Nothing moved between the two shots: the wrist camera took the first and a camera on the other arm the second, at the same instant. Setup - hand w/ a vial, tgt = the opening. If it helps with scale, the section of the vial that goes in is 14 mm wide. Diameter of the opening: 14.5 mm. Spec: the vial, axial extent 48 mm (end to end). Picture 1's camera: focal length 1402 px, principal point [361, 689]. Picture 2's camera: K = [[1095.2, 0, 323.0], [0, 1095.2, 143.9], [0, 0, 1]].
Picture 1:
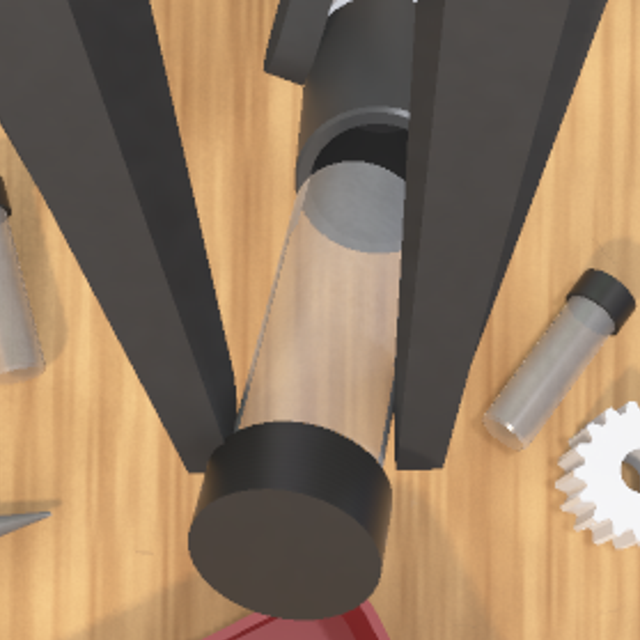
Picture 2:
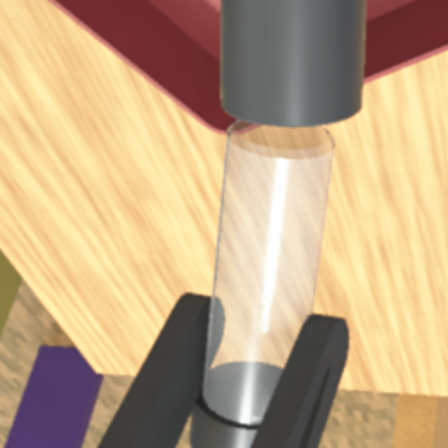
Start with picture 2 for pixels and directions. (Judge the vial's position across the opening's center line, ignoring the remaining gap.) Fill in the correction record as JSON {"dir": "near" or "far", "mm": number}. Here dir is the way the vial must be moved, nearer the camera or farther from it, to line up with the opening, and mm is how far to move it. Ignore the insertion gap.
{"dir": "near", "mm": 2}
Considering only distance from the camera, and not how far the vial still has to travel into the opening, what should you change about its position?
Move it closer to the camera
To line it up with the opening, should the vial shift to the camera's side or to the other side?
the camera's side
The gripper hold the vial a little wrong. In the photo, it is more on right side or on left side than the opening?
Left side
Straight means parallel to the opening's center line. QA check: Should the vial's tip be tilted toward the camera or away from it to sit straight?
The tip should be tilted 3° away from the camera.
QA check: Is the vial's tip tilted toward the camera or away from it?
The tip is tilted 3° toward the camera.
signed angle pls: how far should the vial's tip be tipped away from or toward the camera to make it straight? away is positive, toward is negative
+3°
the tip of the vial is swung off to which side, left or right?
right
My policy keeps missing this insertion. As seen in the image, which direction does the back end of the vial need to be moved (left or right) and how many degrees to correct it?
Right, 5 degrees
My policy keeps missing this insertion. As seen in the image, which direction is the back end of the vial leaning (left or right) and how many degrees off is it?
Left, 5 degrees
